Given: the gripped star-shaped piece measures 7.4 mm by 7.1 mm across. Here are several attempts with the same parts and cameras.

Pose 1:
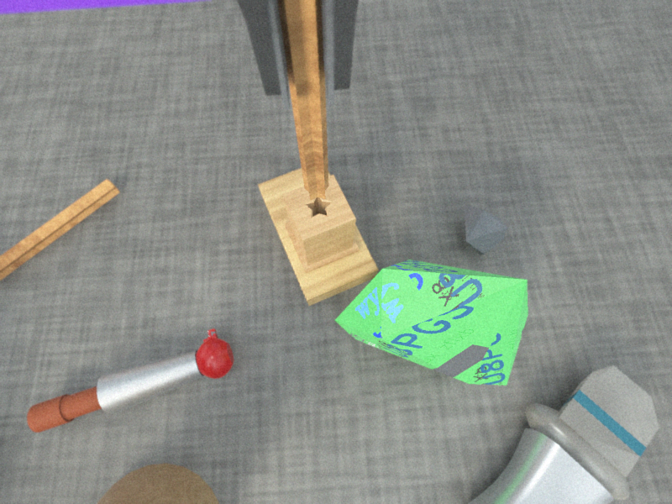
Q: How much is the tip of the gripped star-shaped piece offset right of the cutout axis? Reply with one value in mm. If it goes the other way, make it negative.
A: 0
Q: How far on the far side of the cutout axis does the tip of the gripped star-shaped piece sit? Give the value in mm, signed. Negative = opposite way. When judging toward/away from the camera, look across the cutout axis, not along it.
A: 0
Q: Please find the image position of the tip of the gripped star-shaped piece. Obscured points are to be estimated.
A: (317, 191)
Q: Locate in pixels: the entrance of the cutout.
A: (318, 206)

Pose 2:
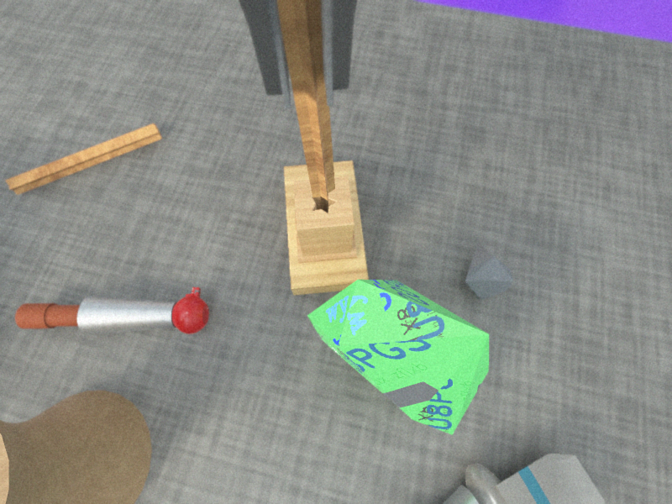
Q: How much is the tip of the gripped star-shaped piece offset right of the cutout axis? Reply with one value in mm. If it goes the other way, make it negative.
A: 0
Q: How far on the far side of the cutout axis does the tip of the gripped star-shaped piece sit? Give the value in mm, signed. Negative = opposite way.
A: -2
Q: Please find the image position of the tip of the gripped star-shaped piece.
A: (322, 190)
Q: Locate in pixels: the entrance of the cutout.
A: (322, 202)

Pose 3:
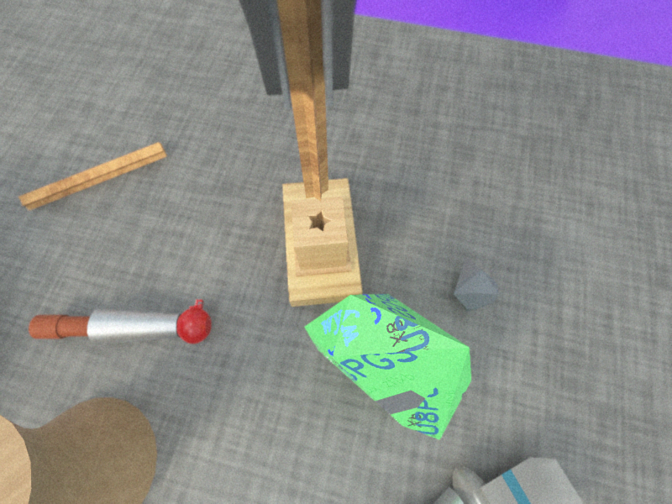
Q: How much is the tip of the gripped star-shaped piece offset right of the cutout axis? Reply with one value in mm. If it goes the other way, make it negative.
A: 0
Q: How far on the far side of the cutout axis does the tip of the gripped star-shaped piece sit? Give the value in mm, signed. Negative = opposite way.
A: 0
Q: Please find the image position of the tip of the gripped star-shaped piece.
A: (315, 191)
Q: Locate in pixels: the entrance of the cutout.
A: (318, 221)

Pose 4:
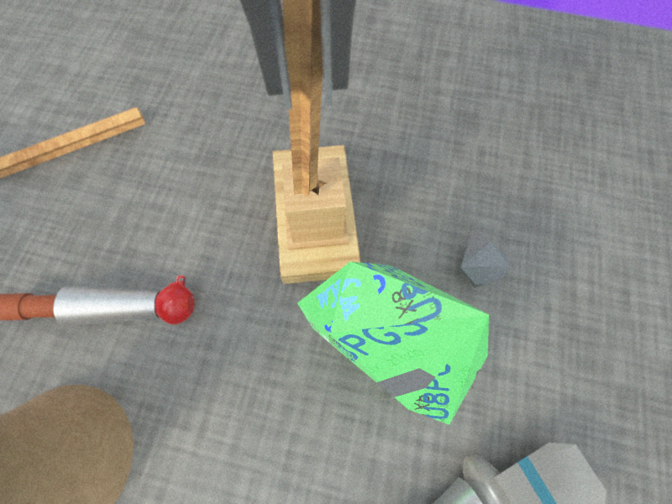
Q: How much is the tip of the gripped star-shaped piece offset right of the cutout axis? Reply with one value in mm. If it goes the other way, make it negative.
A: -3
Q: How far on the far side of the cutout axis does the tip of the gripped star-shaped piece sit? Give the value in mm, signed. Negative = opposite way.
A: -3
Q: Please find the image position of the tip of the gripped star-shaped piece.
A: (303, 187)
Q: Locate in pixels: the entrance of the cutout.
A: (313, 183)

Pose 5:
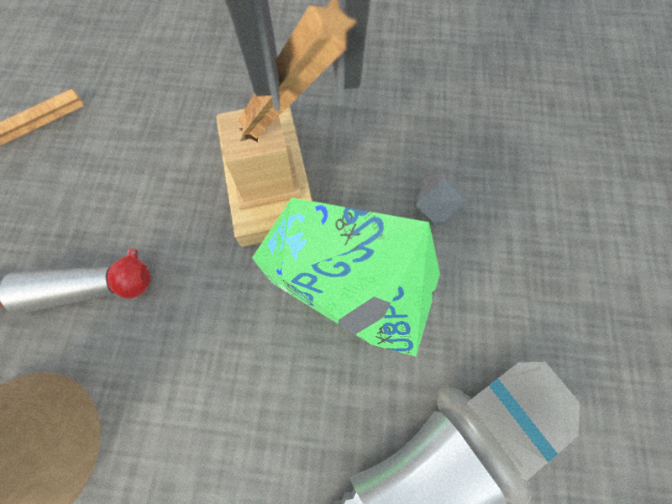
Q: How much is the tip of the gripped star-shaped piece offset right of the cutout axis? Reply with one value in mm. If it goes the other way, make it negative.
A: 0
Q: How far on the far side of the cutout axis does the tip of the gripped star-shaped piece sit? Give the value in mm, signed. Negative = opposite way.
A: 0
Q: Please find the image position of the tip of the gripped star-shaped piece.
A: (249, 126)
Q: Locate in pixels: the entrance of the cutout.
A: (251, 131)

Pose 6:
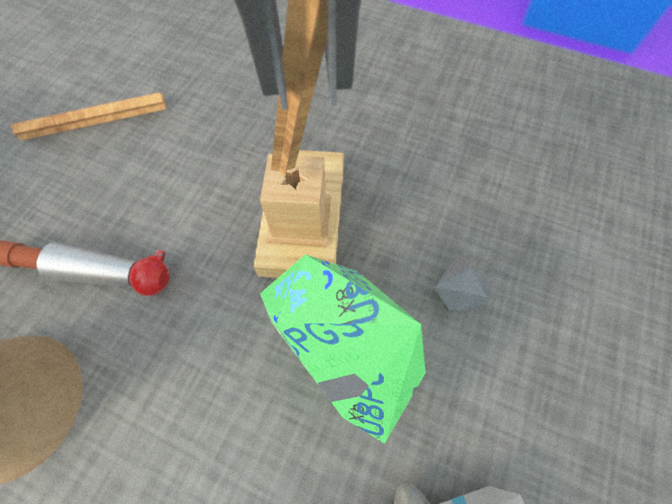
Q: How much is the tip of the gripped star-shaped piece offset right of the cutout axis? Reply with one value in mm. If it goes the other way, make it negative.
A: -3
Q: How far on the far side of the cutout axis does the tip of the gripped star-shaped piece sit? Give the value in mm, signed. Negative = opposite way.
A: 1
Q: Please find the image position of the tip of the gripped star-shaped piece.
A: (282, 165)
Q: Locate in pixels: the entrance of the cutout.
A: (293, 178)

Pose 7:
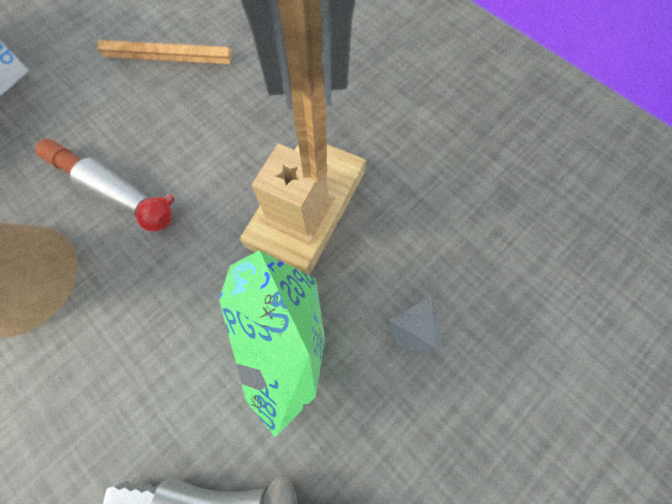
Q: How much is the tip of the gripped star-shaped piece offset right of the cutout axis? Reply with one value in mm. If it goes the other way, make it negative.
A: 8
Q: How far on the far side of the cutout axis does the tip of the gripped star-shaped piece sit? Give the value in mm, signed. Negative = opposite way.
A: -6
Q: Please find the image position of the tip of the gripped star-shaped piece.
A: (314, 172)
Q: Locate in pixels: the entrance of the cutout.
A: (288, 174)
